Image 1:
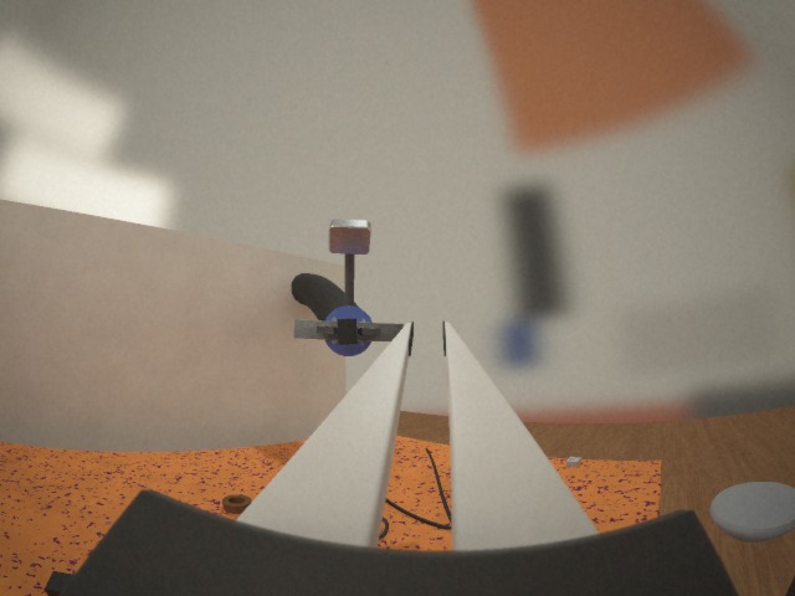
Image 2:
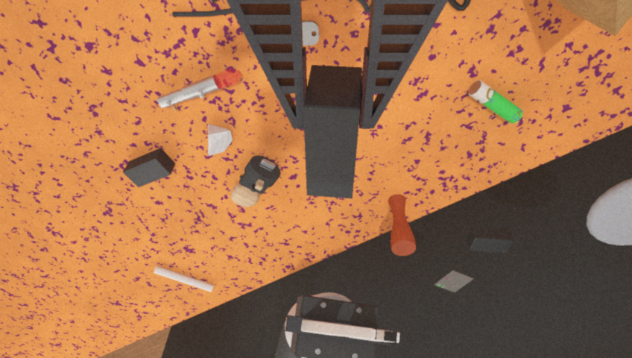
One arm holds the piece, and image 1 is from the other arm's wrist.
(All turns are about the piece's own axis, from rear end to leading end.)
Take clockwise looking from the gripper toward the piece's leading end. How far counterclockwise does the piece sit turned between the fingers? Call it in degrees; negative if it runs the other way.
-5
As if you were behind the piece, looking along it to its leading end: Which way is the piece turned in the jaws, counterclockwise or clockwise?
clockwise
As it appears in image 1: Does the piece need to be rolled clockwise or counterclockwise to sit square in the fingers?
clockwise
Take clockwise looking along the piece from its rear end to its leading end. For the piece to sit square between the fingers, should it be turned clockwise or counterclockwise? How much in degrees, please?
counterclockwise, 5°
